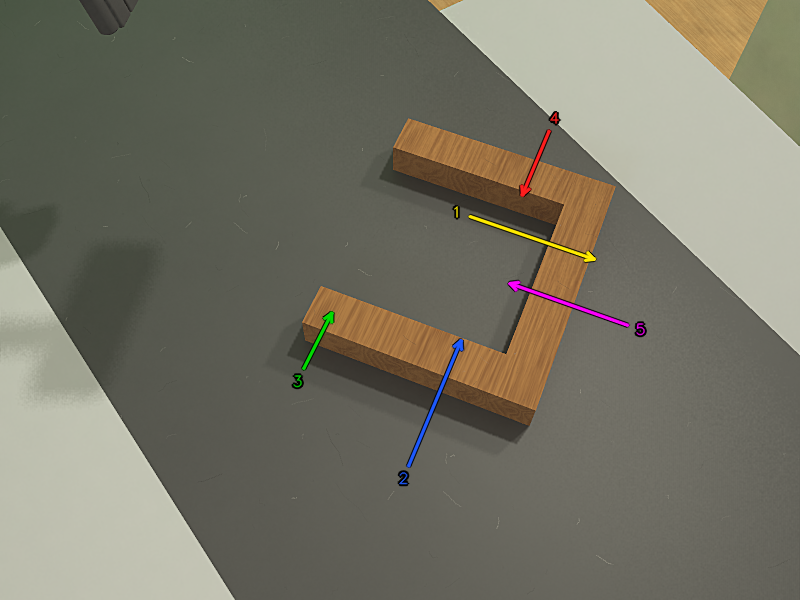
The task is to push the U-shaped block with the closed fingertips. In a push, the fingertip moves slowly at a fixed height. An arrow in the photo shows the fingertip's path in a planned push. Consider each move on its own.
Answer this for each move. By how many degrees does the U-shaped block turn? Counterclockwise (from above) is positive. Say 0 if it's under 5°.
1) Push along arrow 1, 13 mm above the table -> -10
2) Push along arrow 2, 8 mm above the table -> 0
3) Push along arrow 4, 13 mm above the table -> 0
